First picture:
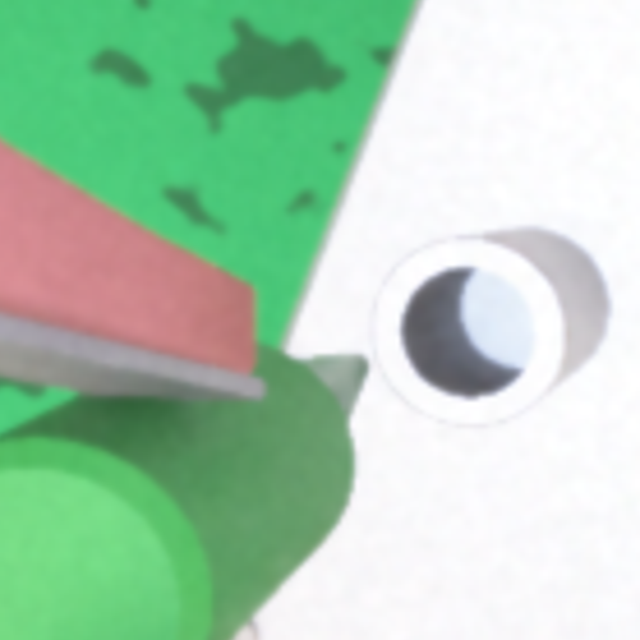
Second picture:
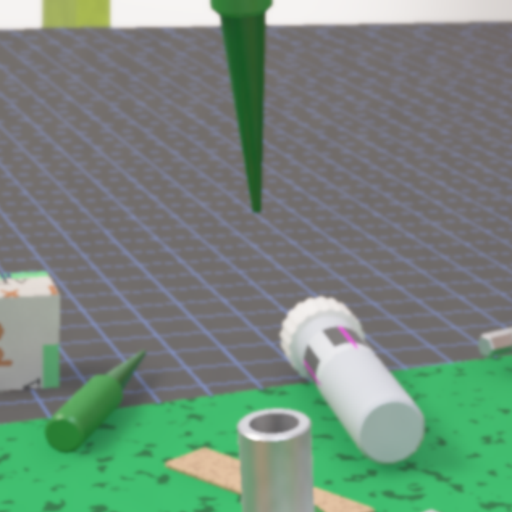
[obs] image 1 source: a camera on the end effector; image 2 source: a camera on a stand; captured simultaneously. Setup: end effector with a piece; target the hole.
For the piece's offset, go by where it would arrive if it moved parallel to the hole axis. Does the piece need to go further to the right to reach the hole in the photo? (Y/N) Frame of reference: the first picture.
Y
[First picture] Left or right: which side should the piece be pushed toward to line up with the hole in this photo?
right
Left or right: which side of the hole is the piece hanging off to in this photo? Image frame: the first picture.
left
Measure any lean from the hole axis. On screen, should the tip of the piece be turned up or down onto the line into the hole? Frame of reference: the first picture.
down
